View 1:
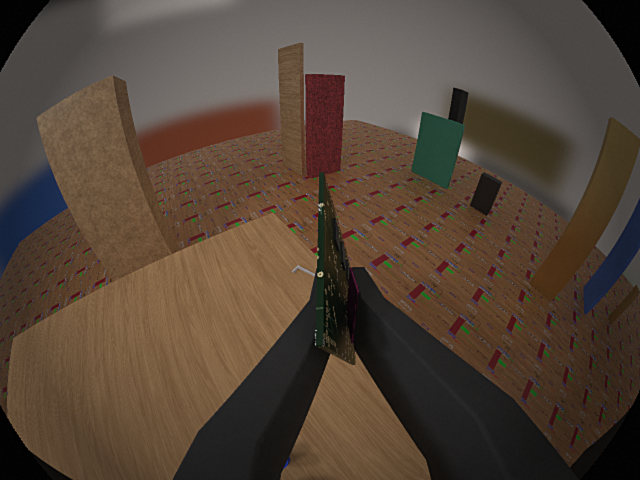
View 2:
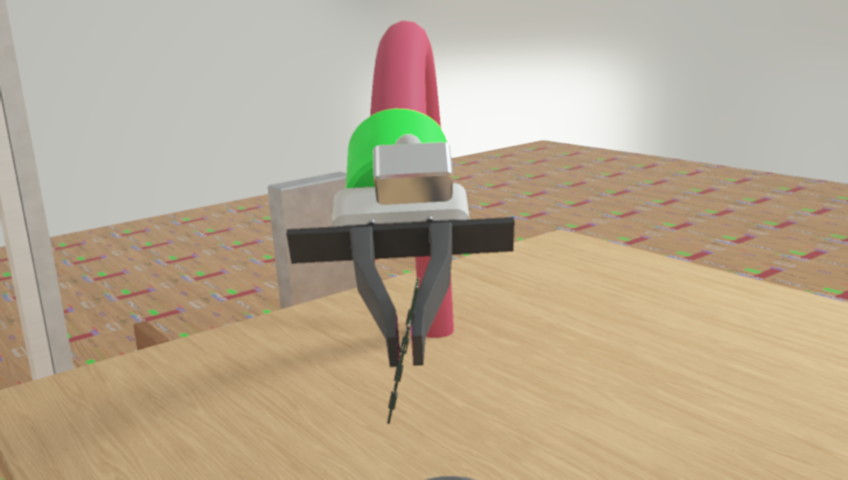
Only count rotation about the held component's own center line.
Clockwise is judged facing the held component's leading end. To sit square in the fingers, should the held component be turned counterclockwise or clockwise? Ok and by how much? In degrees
Counterclockwise, 15 deg
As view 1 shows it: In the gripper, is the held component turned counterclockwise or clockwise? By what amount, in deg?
Counterclockwise, 15 deg
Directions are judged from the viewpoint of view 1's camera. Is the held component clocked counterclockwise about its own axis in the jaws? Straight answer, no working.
Yes
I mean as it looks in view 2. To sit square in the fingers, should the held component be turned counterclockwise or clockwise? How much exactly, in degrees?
Counterclockwise, 15 deg
